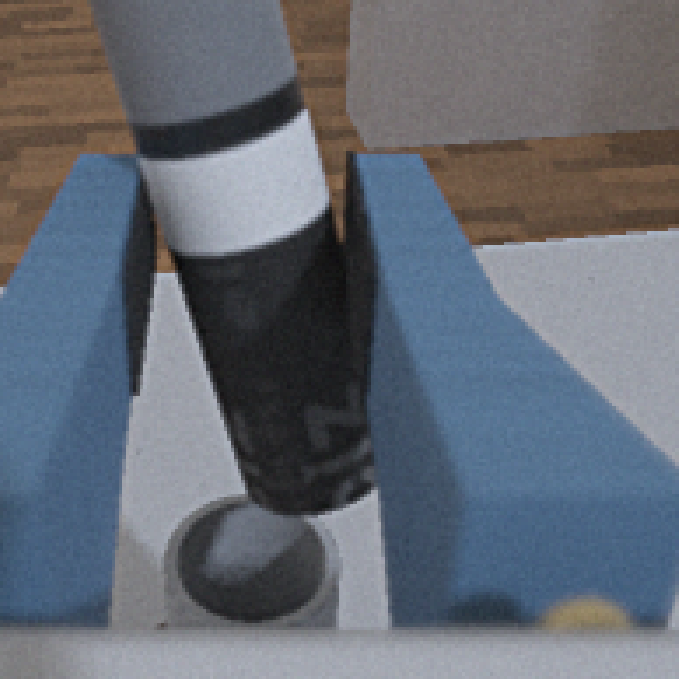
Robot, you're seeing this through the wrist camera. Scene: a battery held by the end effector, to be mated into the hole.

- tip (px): (319, 467)
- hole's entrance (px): (252, 558)
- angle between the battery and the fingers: 99.1°
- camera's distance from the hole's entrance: 13.9 cm
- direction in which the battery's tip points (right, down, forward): [0.26, 0.90, 0.35]
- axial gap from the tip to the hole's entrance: 15.8 mm
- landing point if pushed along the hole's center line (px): (315, 558)
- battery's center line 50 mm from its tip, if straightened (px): (337, 80)
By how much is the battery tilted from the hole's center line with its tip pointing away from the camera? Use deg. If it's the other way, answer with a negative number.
-8.7
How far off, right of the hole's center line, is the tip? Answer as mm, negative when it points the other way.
8.0
